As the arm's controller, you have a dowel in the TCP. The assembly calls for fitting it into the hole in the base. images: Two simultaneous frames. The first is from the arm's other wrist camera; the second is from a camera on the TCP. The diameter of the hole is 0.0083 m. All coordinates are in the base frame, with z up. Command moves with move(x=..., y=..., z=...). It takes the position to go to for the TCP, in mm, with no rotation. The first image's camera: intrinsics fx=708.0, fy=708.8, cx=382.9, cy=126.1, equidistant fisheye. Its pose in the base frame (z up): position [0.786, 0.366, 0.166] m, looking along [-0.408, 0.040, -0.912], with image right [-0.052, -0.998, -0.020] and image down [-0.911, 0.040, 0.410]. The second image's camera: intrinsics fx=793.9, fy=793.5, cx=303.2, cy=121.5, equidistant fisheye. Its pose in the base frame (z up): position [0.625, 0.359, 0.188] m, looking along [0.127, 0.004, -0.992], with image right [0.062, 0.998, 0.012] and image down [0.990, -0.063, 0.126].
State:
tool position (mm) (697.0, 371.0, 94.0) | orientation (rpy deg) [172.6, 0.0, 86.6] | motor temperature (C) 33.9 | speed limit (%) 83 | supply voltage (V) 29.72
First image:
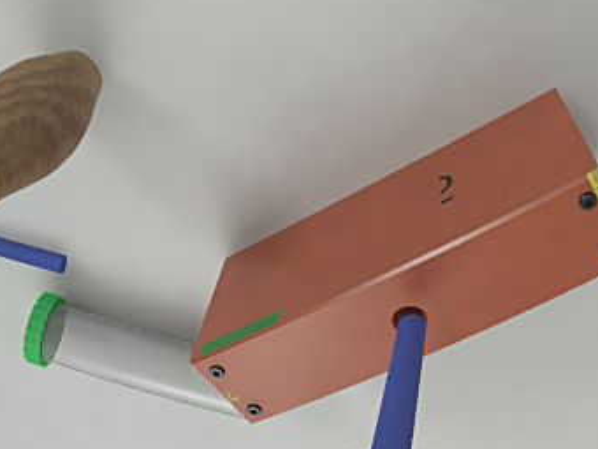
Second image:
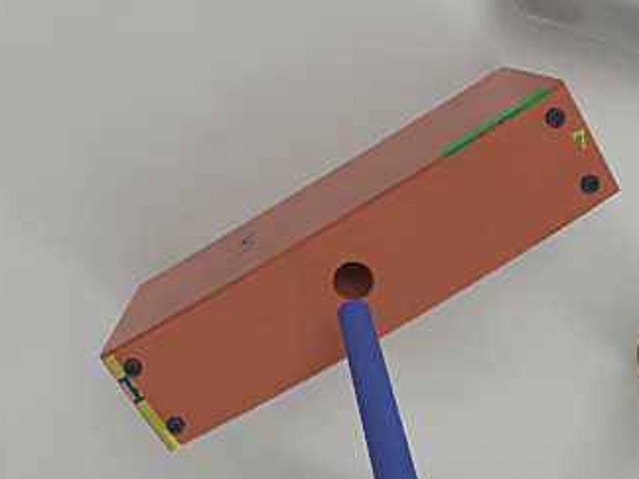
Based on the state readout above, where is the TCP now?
(697.0, 371.0, 94.0)
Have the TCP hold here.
move(x=697.0, y=371.0, z=94.0)
